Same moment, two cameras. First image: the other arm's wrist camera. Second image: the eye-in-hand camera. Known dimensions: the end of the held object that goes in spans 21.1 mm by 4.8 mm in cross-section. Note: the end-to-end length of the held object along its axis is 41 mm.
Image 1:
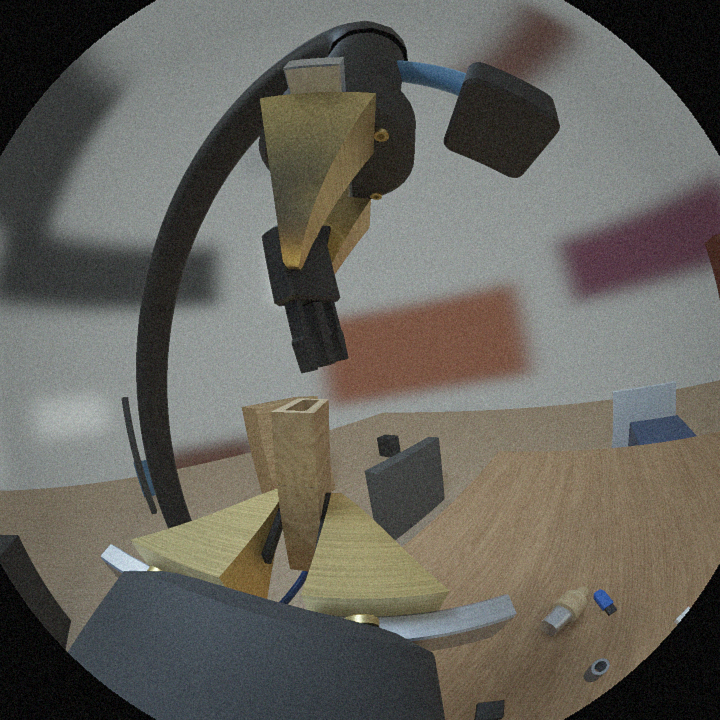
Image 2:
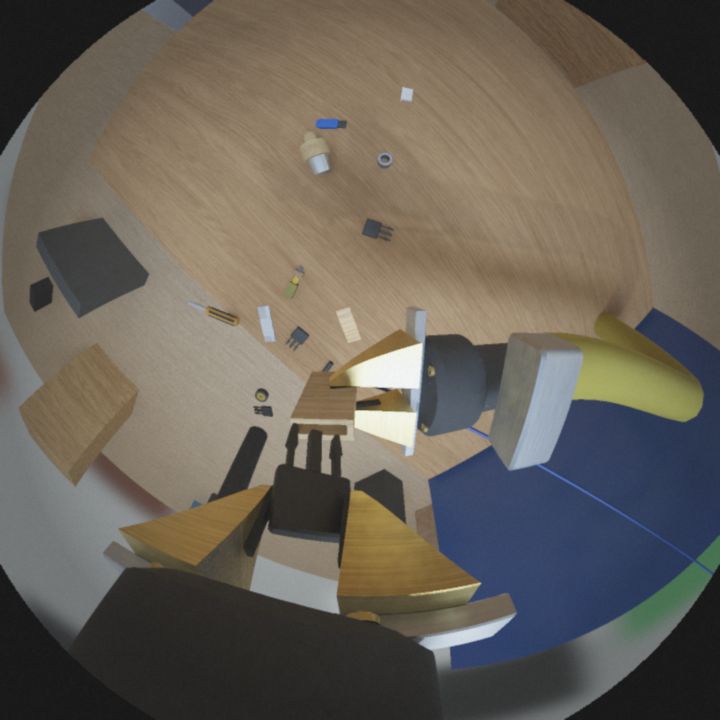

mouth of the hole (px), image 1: (304, 404)
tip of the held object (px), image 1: (326, 365)
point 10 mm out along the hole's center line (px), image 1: (303, 370)
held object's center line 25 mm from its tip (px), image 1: (306, 283)
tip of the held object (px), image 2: (315, 432)
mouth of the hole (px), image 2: (321, 429)
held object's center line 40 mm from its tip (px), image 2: (311, 534)
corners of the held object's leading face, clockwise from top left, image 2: (293, 422), (340, 435), (335, 442), (289, 429)
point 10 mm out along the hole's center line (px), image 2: (318, 444)
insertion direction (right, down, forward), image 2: [0.02, -0.35, 0.94]
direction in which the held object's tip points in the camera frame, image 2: [-0.08, -0.56, 0.83]
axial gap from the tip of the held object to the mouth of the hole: 12 mm
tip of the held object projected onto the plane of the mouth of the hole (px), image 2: (319, 416)
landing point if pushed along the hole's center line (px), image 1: (327, 404)
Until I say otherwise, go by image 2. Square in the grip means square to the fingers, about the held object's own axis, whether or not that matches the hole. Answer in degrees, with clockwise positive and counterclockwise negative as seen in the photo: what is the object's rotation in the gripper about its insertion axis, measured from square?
+28°
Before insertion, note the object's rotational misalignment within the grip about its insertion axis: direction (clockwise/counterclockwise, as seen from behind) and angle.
Clockwise, 28°
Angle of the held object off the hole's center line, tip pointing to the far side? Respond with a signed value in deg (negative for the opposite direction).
-12
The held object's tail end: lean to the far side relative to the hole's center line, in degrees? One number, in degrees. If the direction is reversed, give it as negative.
12
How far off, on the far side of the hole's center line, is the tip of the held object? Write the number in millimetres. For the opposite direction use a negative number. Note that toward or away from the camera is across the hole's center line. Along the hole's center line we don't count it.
-6
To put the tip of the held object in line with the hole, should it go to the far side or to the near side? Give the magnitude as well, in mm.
far side, 6 mm
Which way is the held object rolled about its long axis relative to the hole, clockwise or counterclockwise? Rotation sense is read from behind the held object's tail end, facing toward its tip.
clockwise
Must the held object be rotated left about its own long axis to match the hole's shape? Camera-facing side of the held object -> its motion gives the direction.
yes
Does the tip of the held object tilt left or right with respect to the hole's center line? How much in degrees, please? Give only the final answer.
left, 9 deg
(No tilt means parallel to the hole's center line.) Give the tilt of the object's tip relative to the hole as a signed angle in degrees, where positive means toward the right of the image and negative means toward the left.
-9°
